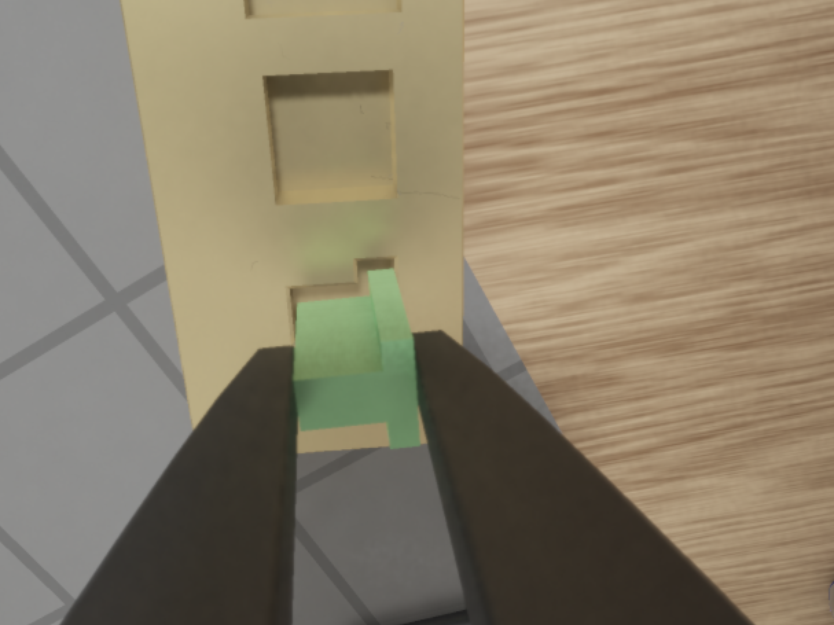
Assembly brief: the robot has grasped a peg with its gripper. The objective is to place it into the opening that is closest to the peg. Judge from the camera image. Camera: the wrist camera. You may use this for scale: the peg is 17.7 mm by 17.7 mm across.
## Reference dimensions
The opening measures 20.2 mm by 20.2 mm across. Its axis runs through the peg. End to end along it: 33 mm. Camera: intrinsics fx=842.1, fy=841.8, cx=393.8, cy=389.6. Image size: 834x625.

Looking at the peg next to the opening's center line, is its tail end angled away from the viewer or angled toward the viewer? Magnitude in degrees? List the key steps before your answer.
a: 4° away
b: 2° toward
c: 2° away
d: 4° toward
Tip at [348, 319]
30 mm back along its center line: [356, 391]
If it were straight, that would be at [356, 396]
The difference has a component of 5.0 px toward the viewer
At about 5.87 px/mm, that's 5.0 / 5.87 = 0.9 mm
Its tail end leans asin(0.9 / 30) = 2° that way, so its tip points away from the viewer
Answer: b

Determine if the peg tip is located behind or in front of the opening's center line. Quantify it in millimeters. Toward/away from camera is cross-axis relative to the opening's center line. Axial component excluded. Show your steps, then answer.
Tip at [348, 319], opening at [344, 312]
Gap along the axis ≈ 9.5 mm
Pushed straight in, it lands at [346, 300]
Its miss has a component of 11.8 px toward the viewer
Scale that way ≈ 4.83 px/mm
Offset = 11.8 / 4.83 = 2.4 mm
Answer: 2.4 mm in front

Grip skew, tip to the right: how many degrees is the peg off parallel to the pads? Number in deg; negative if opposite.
0
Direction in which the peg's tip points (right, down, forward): [-0.09, -0.43, 0.90]
